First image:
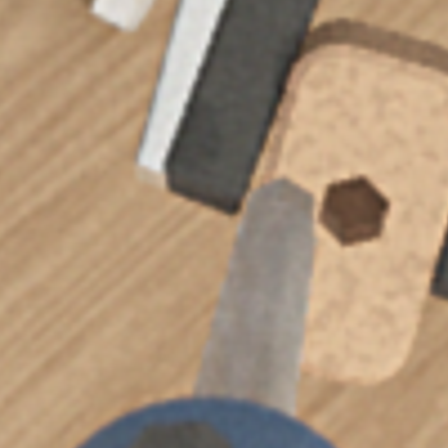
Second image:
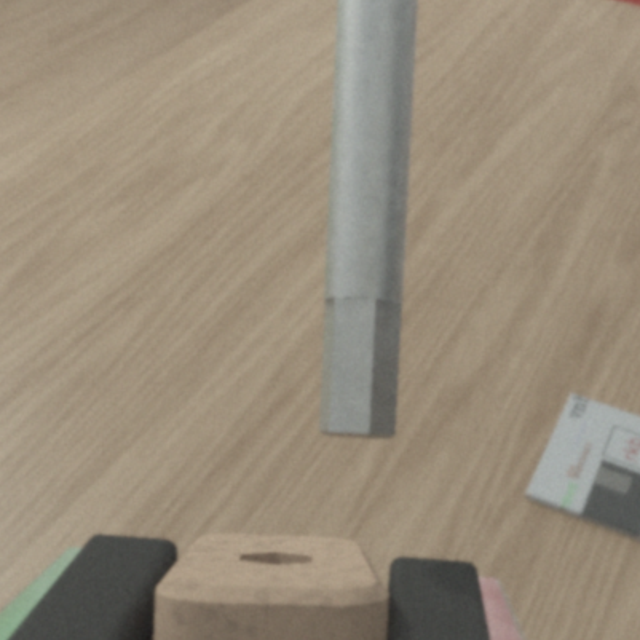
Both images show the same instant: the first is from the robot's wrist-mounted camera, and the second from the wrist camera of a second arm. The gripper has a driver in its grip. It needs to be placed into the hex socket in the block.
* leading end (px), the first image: [282, 212]
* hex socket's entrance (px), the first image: [353, 211]
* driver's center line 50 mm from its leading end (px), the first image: [245, 394]
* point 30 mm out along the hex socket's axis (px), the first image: [347, 302]
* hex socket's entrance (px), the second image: [276, 558]
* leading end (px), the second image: [356, 437]
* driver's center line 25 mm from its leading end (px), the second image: [373, 97]
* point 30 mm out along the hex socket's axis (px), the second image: [293, 152]
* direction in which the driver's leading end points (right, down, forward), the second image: [-0.05, 1.00, 0.05]
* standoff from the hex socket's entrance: 9.4 mm
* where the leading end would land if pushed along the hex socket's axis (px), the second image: [350, 561]
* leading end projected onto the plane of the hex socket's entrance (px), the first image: [287, 187]
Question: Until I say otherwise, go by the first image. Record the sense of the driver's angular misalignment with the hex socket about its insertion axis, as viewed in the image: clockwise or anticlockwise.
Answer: anticlockwise
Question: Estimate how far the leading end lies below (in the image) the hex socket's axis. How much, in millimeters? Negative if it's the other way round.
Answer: -2.0
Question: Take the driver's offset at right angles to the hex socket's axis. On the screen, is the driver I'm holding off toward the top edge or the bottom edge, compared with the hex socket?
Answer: top
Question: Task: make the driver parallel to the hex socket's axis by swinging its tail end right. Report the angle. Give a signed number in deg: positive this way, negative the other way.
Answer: 0
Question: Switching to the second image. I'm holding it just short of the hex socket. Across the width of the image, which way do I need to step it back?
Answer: To the left.
